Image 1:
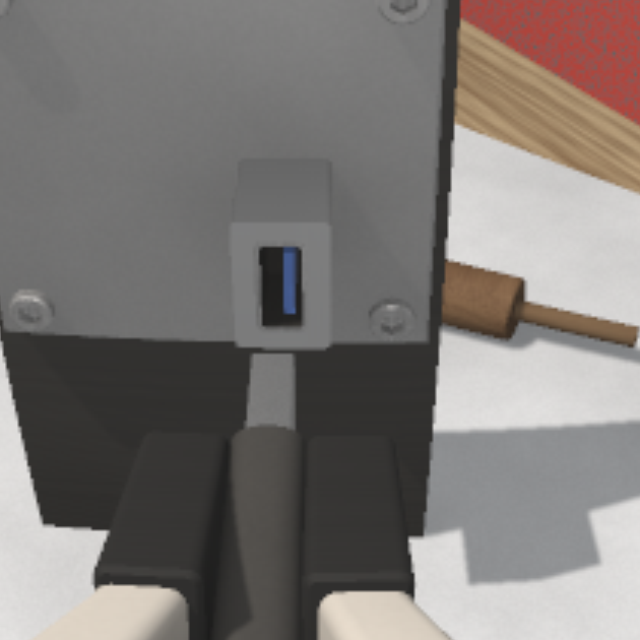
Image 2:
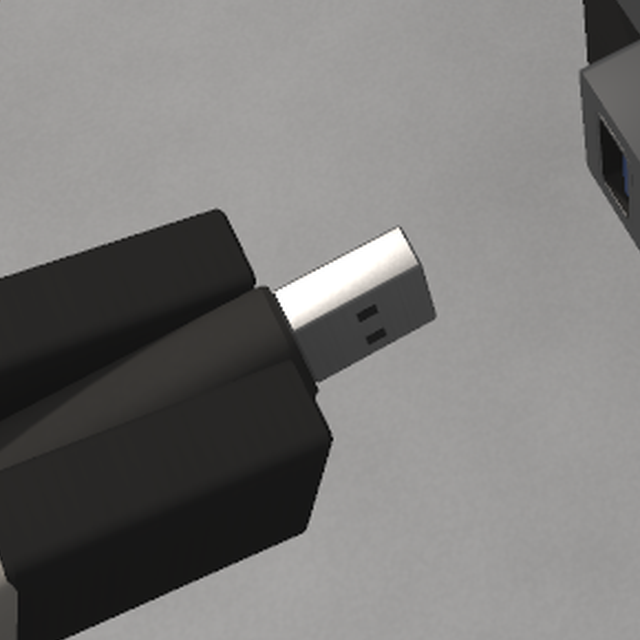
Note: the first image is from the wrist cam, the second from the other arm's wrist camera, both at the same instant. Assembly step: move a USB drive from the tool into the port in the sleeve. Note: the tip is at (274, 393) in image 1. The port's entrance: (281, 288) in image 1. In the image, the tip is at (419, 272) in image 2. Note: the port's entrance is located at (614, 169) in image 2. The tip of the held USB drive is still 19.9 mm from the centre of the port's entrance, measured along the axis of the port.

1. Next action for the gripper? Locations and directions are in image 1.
It's lined up and straight, so guide it straight in.
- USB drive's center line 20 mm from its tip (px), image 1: (266, 530)
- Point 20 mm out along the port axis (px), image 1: (274, 395)
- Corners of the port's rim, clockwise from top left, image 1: (259, 246), (301, 246), (302, 327), (262, 327)
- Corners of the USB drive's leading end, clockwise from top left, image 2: (399, 223), (422, 265), (438, 318), (416, 278)
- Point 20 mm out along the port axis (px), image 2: (418, 273)
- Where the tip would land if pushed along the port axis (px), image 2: (614, 168)
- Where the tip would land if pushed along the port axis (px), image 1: (281, 287)
